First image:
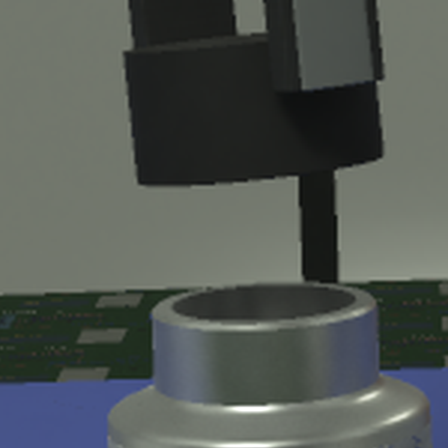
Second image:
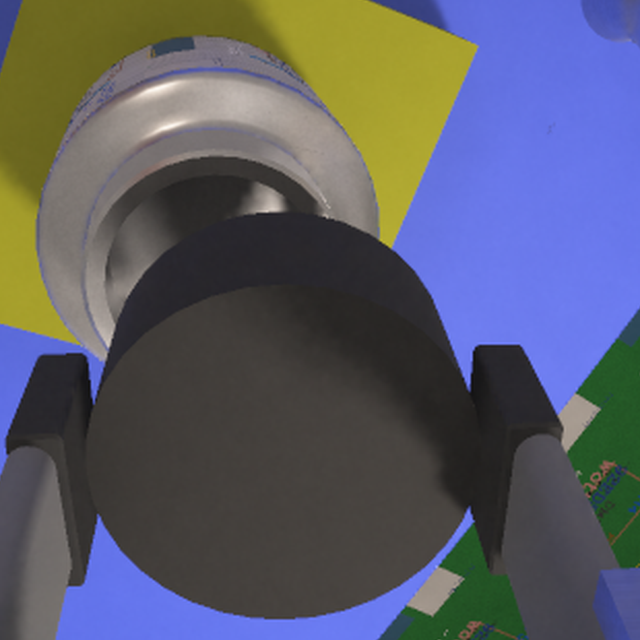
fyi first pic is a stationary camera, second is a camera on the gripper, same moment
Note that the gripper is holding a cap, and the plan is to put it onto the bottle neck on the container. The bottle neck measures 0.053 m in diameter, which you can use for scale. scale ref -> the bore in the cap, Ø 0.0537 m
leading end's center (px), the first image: (260, 169)
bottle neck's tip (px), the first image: (263, 302)
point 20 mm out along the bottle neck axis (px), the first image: (260, 218)
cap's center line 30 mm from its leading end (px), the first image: (246, 40)
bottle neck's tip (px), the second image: (215, 281)
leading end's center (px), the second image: (279, 371)
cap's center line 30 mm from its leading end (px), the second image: (284, 468)
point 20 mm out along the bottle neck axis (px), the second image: (221, 321)
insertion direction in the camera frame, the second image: [-0.14, -0.50, 0.85]
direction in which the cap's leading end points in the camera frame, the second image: [-0.05, -0.53, 0.85]
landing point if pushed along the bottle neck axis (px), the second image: (260, 299)
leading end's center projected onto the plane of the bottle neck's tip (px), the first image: (267, 310)
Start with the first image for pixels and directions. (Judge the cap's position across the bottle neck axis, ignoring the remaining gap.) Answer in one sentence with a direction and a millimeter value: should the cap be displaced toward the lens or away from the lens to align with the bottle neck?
It should be displaced 10 mm away from the lens.
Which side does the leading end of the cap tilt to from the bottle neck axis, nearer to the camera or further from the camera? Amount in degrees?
nearer, 4 degrees
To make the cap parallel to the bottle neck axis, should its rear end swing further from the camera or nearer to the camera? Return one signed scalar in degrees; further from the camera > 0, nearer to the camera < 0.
-4
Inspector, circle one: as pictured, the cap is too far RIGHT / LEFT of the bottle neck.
Right
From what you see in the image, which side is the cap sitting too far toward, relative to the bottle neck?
The right
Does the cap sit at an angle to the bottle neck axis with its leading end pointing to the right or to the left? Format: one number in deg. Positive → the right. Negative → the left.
4
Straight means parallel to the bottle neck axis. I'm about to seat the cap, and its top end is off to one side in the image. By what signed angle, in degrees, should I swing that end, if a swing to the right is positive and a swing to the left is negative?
4°
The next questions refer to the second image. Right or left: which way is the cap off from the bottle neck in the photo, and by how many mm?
Right, 8 mm
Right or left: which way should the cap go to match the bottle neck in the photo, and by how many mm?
Left, 8 mm
